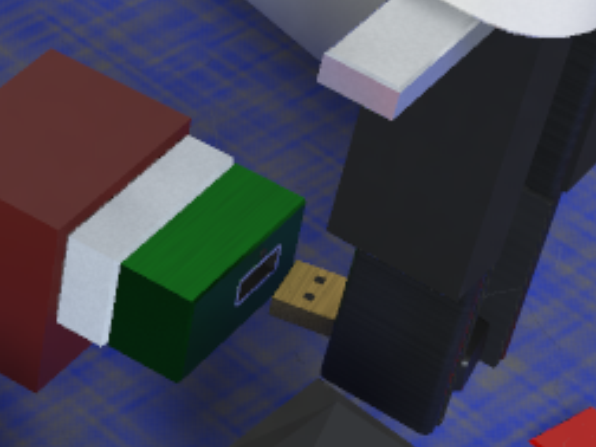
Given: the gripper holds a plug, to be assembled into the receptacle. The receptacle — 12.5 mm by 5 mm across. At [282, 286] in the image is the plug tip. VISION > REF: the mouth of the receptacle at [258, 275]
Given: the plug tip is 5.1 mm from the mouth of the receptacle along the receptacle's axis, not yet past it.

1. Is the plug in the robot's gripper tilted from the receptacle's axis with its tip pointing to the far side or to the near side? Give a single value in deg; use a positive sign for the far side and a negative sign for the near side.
-7
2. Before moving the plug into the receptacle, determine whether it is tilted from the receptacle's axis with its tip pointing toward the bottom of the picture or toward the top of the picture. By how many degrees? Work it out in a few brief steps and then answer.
Tip at [282, 286]
30 mm back along its center line: [443, 346]
If it were straight, that would be at [430, 364]
The difference has a component of 22.2 px toward the top of the picture
At about 5.78 px/mm, that's 22.2 / 5.78 = 3.8 mm
Its rear end leans asin(3.8 / 30) = 7° that way, so its tip points toward the bottom of the picture
Final answer: 7 deg down
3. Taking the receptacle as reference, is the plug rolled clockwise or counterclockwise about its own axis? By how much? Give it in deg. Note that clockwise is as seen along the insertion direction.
1 deg clockwise
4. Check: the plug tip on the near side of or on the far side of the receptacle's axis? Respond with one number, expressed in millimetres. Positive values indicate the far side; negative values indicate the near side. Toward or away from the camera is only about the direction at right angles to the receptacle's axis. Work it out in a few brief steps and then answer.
Tip at [282, 286], receptacle at [258, 275]
Gap along the axis ≈ 5.1 mm
Pushed straight in, it lands at [258, 274]
Its miss has a component of 0.4 px to the near side
Scale that way ≈ 1.82 px/mm
Offset = 0.4 / 1.82 = 0.2 mm
Final answer: -0.2
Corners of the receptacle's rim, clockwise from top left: [241, 282], [278, 247], [274, 268], [237, 303]
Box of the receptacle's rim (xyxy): [237, 247, 278, 303]
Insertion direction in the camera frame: [-0.77, -0.44, 0.46]
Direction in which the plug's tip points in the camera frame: [-0.87, -0.34, 0.35]
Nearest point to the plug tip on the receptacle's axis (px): [282, 287]
